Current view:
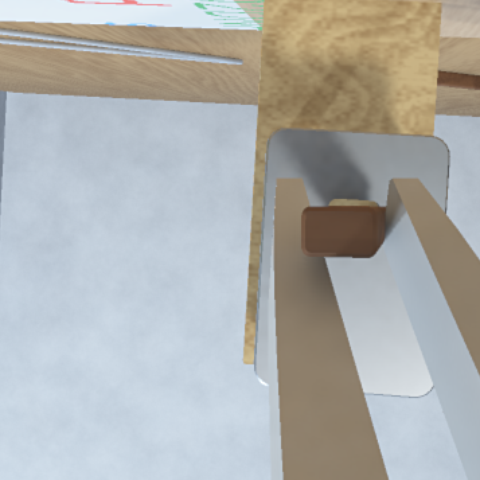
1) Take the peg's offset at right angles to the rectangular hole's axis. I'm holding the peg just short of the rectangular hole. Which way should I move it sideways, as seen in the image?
Left.

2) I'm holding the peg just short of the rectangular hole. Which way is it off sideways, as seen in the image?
Right.

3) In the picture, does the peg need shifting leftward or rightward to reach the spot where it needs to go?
It needs shifting leftward.

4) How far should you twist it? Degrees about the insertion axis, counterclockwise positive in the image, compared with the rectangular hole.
-3

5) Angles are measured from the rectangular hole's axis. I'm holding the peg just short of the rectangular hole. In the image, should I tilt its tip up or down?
Up

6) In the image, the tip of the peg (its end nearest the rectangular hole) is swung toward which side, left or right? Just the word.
right

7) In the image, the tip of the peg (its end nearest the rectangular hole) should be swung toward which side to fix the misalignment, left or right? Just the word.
left

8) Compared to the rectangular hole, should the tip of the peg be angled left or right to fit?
Left.
